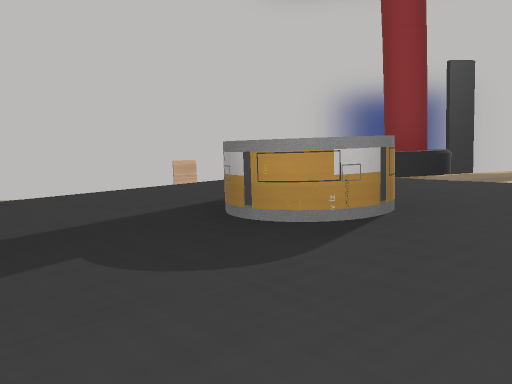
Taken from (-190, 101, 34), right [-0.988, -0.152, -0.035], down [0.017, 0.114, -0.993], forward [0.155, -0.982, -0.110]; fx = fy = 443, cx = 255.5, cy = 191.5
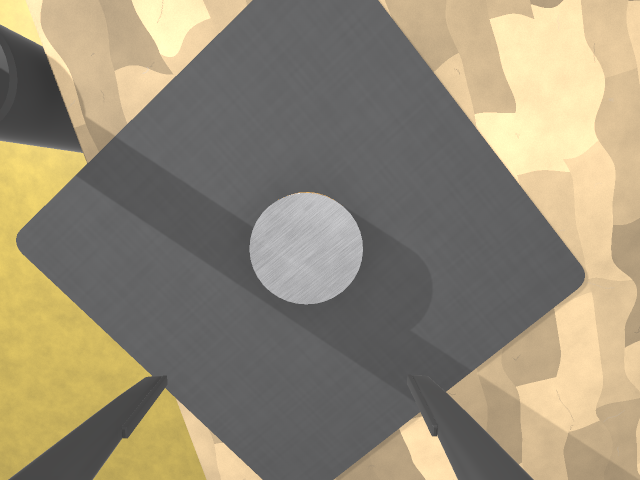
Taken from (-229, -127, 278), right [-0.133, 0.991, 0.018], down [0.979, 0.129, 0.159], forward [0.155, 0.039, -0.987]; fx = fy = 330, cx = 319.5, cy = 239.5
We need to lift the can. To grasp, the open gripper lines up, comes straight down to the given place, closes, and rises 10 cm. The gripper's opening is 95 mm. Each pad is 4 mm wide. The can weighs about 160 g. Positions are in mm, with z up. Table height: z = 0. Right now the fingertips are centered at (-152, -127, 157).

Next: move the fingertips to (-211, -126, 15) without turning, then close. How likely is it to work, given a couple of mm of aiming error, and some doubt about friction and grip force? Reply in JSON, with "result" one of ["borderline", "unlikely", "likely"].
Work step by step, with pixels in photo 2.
Open fingertips: (252, 209) and (371, 210)
Their height above the table: 15 mm
Way in: clear.
The fingers overlap it by 20 mm from their tips.
They meet a corner or a slope.
That's too steep for friction to hold.
Answer: {"result": "unlikely"}

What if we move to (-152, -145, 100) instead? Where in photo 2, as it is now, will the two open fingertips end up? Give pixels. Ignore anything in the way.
(180, 317) and (348, 317)
